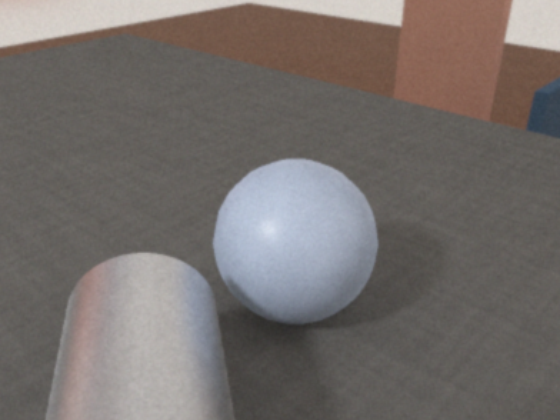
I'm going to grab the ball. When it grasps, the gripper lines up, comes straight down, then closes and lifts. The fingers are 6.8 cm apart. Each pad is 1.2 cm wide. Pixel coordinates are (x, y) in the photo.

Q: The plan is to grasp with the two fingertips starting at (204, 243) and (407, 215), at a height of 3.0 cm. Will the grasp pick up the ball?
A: Yes
